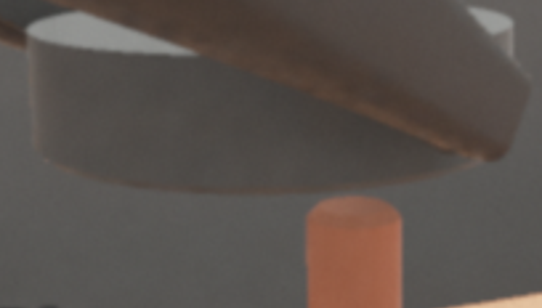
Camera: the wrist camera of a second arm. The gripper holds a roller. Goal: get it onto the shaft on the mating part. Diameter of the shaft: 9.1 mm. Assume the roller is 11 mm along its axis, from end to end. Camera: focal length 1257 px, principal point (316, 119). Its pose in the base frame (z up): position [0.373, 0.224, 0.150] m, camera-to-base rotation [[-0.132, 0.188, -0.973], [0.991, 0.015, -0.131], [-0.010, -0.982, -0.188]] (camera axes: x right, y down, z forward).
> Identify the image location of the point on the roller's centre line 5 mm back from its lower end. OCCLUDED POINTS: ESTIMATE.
(272, 87)
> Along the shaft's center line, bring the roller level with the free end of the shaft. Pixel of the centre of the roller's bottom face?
(274, 206)
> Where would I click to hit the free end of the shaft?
(353, 205)
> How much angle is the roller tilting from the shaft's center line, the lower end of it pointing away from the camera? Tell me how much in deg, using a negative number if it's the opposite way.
0
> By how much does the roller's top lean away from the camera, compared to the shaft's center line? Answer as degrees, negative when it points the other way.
0
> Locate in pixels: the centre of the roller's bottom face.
(273, 138)
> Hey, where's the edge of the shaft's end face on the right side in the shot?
(389, 205)
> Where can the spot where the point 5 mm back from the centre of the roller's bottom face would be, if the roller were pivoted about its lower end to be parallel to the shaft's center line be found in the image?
(272, 87)
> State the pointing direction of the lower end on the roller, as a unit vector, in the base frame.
[0.00, 0.00, -1.00]
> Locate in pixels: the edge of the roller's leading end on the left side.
(39, 141)
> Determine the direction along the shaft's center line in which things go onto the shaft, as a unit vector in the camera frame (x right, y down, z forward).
[0.01, 0.98, 0.19]
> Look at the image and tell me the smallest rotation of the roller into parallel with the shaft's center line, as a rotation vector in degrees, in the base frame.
[0, 0, 0]
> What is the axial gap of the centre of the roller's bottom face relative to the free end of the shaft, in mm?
6.8
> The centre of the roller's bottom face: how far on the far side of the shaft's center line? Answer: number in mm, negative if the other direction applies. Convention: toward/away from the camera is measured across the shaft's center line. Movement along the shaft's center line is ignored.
-0.1
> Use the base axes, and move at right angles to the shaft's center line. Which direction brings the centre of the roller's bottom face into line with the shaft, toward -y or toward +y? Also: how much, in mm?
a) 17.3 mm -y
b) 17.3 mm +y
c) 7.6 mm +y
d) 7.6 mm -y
c
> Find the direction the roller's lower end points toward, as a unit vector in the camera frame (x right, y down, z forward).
[0.01, 0.98, 0.19]
